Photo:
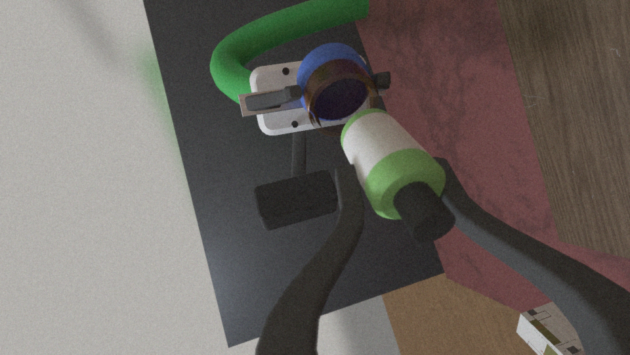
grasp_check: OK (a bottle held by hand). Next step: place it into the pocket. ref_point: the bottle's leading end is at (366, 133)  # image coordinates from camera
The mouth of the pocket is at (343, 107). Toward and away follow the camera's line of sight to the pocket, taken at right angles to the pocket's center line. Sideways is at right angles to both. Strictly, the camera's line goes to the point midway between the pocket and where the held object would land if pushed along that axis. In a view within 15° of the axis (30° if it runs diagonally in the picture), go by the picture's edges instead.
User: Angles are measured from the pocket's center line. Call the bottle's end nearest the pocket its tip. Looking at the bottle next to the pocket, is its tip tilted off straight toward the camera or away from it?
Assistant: Its tip is tilted off away from the camera.

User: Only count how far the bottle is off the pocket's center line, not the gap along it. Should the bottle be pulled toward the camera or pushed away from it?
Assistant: pulled

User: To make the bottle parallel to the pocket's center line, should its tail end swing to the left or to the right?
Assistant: Left

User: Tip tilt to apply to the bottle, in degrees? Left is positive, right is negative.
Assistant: -4.3°

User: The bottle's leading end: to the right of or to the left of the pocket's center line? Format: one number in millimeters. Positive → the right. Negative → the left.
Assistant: +3.7

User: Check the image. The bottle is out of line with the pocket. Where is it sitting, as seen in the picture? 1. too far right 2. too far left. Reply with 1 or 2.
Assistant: 1

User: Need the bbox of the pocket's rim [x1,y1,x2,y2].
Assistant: [314, 78, 373, 132]

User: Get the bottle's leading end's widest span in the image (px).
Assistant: 47 px

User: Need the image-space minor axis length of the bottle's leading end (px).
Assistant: 37 px

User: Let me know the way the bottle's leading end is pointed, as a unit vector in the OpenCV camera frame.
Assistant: [-0.17, -0.60, 0.78]

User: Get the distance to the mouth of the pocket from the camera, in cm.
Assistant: 11.1 cm

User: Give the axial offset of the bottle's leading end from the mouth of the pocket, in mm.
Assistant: 11.5 mm

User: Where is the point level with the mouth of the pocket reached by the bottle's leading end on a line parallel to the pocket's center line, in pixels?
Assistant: (358, 117)
